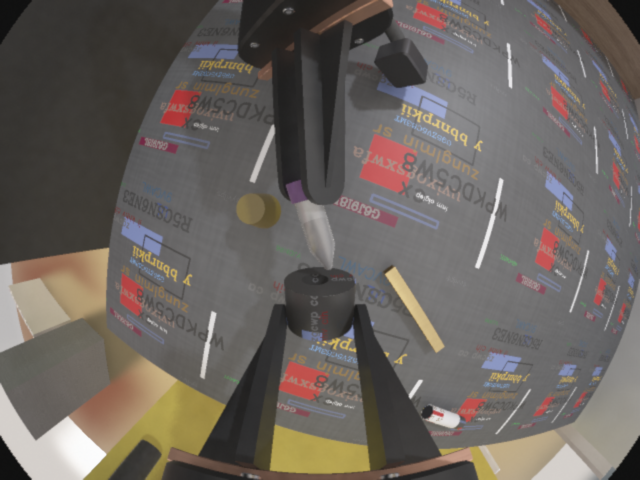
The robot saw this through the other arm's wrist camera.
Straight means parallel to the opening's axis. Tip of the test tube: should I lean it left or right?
Left.

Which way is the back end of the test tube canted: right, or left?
It's canted left.

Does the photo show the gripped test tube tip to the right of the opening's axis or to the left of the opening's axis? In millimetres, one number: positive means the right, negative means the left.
7

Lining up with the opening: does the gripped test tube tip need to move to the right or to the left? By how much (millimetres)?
left, 7 mm

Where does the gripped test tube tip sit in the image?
(328, 268)

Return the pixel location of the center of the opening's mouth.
(315, 279)

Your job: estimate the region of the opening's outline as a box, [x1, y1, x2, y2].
[301, 274, 328, 285]

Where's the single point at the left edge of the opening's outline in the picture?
(301, 279)

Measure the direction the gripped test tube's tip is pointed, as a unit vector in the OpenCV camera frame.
[0.29, 0.93, 0.23]

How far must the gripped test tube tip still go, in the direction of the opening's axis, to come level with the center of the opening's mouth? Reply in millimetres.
6 mm

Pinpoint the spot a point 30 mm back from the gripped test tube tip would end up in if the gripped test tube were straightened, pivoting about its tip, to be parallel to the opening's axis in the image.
(329, 211)

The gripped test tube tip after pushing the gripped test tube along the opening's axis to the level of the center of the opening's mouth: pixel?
(328, 279)
